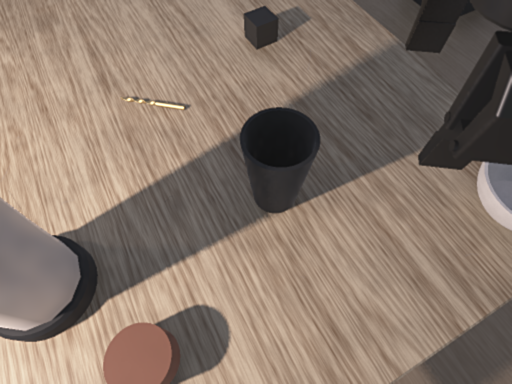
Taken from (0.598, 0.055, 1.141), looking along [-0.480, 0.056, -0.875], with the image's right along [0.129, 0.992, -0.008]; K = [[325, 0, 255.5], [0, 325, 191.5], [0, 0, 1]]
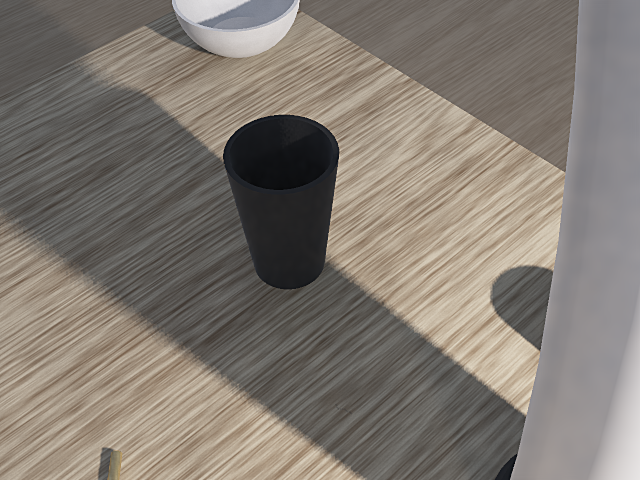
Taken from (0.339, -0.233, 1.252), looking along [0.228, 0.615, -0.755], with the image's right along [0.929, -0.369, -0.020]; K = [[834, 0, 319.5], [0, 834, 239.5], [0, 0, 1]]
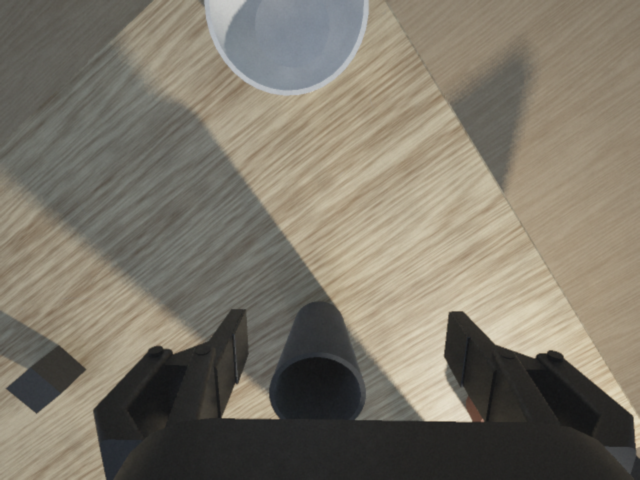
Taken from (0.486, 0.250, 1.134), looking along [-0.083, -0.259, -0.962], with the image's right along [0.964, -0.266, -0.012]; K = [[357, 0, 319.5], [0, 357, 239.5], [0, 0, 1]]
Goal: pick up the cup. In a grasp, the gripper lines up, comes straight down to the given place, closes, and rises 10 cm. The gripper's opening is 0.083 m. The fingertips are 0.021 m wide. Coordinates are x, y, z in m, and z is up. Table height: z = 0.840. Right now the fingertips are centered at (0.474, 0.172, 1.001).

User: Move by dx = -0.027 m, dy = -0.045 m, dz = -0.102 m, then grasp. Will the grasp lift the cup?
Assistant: No

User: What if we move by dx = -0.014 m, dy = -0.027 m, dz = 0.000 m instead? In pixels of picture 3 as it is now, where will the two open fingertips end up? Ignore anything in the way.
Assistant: (237, 390) and (424, 392)

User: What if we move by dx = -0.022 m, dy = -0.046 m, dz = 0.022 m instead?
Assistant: (221, 473) and (430, 477)

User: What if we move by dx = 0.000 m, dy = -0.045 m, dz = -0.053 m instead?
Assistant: (290, 350) and (429, 352)

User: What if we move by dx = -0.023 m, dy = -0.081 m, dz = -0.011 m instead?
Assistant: (258, 466) and (420, 469)
